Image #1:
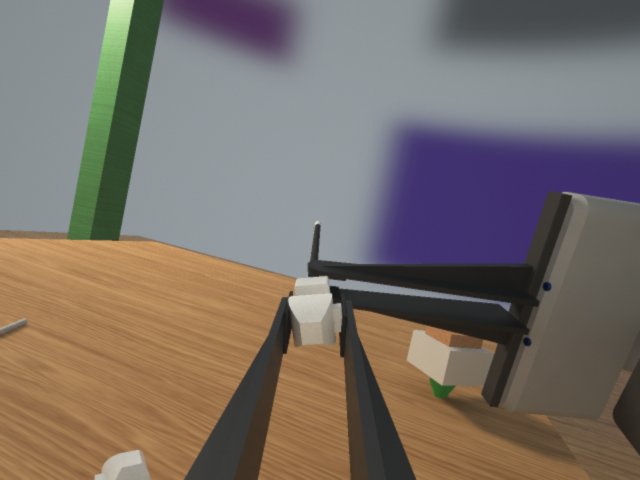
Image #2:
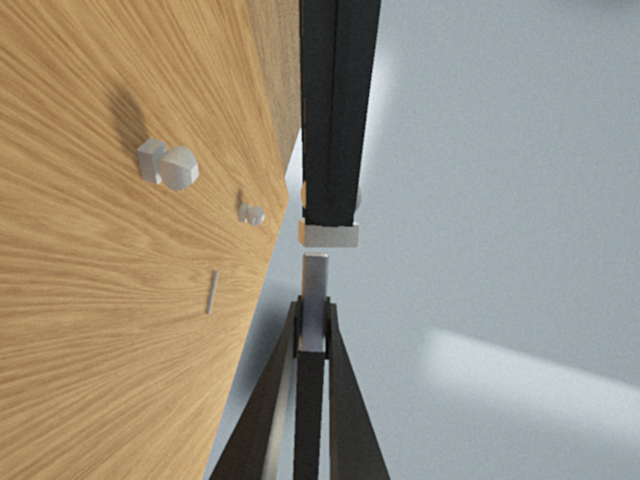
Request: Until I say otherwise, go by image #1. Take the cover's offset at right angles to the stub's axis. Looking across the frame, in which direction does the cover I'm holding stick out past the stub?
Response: To the right.
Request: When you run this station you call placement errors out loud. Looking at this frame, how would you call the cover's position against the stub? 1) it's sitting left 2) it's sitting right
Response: 2
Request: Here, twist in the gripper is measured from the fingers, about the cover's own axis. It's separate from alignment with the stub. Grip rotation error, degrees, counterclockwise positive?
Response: +8.3°
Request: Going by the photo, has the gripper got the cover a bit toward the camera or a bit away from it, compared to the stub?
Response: A bit toward the camera, 4.1 mm.
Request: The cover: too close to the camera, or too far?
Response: Too close
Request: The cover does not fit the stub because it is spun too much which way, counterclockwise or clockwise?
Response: counterclockwise
